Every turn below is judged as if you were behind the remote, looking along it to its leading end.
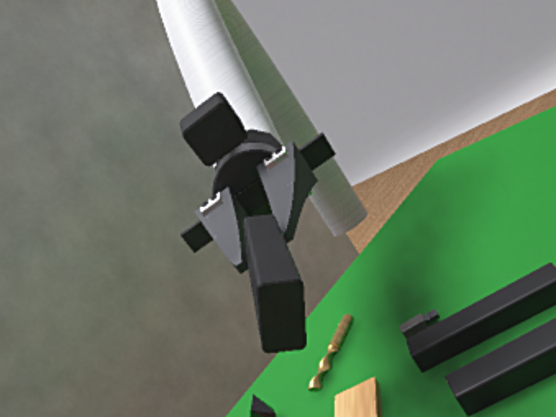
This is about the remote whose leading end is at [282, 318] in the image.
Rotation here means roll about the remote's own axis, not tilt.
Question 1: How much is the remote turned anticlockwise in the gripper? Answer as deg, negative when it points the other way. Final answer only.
30
